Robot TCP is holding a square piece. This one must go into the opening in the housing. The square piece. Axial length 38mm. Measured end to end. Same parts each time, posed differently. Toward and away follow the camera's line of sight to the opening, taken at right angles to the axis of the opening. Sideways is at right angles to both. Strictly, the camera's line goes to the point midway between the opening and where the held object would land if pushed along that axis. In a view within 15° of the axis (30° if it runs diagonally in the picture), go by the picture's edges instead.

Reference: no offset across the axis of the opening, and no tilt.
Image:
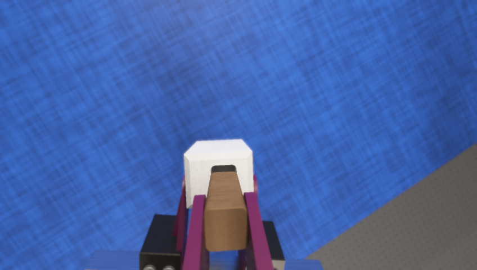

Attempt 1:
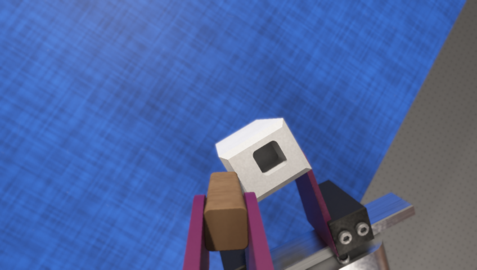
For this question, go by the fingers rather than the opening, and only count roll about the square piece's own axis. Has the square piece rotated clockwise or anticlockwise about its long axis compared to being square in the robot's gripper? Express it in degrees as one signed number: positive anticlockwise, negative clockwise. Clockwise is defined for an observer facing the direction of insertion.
0

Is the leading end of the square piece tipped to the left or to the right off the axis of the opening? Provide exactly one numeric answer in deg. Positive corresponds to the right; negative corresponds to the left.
2

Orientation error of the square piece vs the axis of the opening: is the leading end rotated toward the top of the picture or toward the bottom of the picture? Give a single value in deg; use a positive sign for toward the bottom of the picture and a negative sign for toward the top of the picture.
-1

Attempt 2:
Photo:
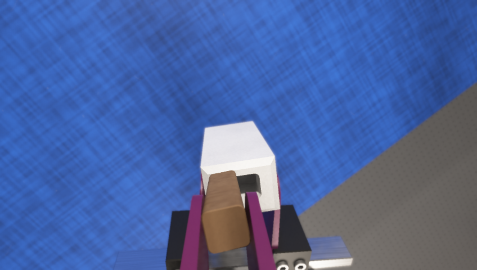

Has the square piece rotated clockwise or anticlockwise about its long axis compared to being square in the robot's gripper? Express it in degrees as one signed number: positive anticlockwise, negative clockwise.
9

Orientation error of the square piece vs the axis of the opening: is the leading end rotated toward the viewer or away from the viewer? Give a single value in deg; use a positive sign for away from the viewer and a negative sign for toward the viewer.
11

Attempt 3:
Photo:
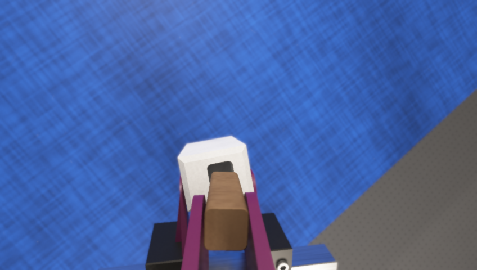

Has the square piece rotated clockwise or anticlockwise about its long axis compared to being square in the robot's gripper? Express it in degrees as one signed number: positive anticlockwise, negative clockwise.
-5

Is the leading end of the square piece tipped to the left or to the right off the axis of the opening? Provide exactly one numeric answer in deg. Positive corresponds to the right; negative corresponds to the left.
3

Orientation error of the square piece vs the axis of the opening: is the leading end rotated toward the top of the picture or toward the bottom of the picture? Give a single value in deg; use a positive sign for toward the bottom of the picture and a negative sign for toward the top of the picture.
-1

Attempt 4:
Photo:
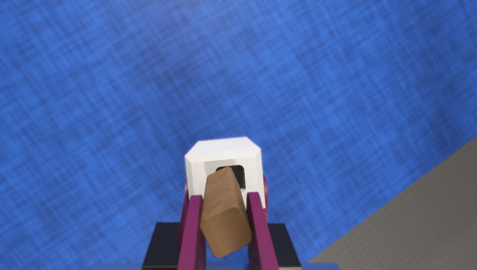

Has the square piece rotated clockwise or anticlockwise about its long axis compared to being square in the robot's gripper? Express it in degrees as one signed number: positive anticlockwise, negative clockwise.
22

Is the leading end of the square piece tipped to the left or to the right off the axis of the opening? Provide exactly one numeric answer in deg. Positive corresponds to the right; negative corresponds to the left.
-1

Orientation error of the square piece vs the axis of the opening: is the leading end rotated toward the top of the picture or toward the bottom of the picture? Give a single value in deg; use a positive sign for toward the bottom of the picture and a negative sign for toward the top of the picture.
-2

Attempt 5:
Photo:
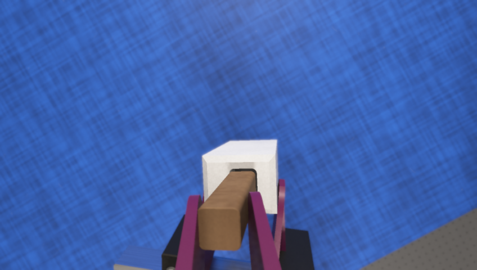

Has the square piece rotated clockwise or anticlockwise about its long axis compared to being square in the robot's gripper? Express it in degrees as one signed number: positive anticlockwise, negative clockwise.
0

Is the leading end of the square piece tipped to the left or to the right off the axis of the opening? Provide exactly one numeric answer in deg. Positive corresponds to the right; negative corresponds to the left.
0

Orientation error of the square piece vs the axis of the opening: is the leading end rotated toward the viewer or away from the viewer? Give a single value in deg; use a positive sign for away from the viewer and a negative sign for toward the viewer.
0

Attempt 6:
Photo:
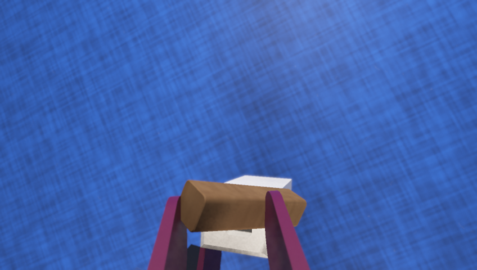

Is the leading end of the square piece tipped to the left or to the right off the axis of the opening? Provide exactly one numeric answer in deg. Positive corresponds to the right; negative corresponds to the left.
29

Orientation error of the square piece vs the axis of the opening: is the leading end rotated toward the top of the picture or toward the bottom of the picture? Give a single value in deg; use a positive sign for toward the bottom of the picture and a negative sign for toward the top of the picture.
9

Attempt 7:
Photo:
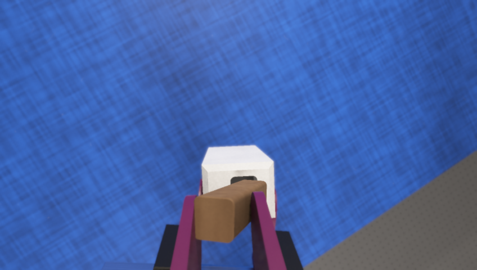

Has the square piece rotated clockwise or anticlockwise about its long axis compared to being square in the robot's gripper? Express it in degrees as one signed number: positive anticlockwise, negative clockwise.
-5

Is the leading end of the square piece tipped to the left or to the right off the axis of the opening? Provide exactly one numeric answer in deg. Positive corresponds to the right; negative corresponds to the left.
15

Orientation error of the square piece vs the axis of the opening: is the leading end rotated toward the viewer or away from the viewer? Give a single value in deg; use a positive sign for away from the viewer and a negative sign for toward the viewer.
13
